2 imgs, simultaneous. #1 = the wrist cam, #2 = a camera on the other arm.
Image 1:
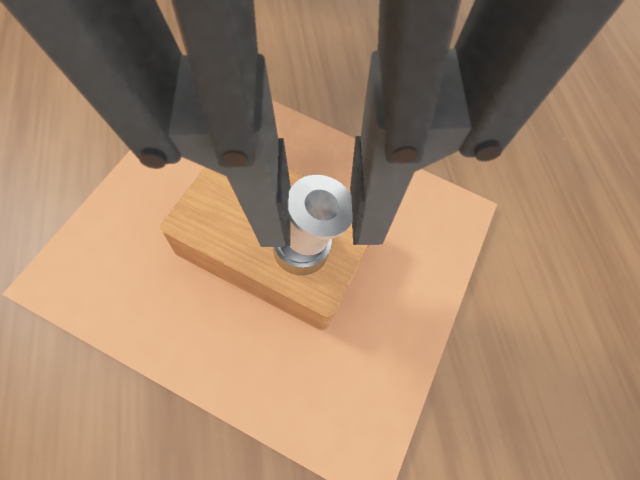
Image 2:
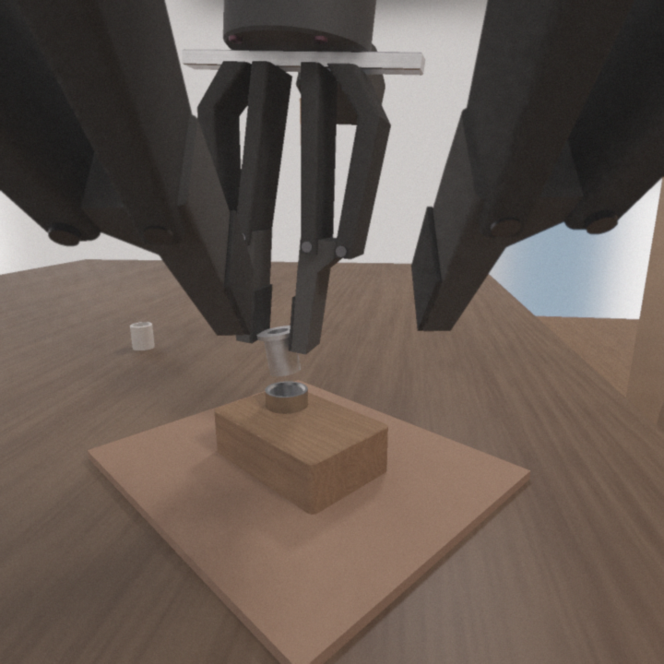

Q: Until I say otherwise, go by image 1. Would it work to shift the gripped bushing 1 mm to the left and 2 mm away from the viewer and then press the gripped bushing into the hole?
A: No. Tilt the gripped bushing's tail end 9° to the left, pivoting on its lower end. Then make that move, and slide it straight in.
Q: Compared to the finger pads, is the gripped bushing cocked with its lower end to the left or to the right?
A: Left
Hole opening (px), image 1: (302, 239)
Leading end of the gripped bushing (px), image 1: (306, 234)
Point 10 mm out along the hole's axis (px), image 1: (303, 227)
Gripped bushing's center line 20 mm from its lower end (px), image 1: (321, 204)
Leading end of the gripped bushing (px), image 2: (285, 371)
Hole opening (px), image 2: (286, 389)
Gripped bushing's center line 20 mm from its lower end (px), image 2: (278, 331)
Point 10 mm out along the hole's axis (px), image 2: (285, 369)
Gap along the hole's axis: 8 mm
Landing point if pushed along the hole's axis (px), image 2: (286, 387)
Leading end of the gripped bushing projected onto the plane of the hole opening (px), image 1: (305, 244)
